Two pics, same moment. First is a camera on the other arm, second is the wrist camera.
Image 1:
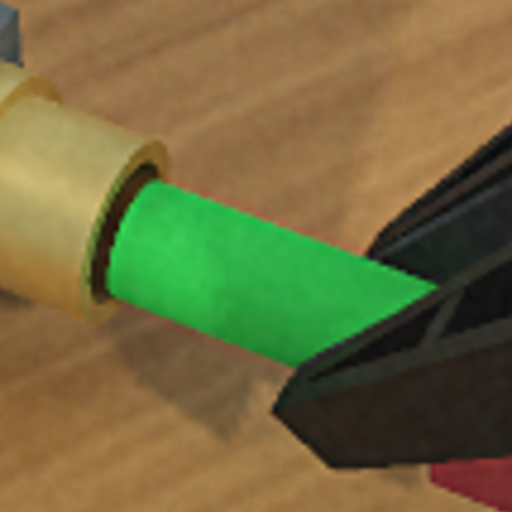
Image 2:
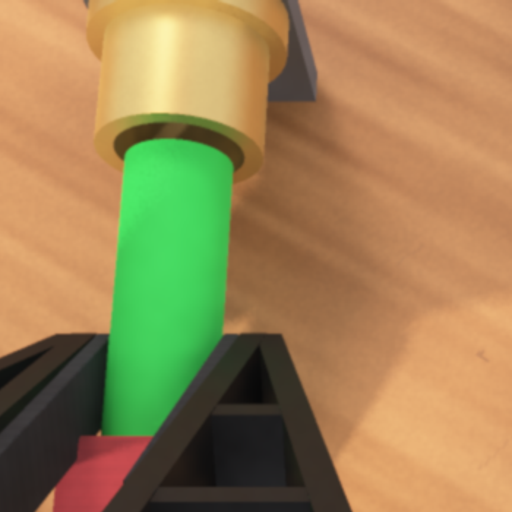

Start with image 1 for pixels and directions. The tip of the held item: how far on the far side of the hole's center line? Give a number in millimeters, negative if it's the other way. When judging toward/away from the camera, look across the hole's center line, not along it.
0.2

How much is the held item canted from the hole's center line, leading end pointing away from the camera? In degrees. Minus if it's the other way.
0

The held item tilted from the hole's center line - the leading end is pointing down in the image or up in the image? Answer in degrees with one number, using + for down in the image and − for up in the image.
0
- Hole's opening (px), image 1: (125, 233)
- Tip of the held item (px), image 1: (137, 239)
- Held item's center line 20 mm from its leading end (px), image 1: (325, 312)
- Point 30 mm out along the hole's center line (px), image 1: (410, 344)
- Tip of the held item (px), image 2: (179, 163)
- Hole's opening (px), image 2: (179, 152)
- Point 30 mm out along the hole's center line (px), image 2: (159, 405)
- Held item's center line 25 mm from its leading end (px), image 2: (163, 373)
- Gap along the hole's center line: 1.2 mm
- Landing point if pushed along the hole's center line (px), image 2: (180, 153)
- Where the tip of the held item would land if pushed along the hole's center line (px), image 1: (126, 235)

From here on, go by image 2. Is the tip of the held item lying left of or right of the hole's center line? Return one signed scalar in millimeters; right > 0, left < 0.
0.1
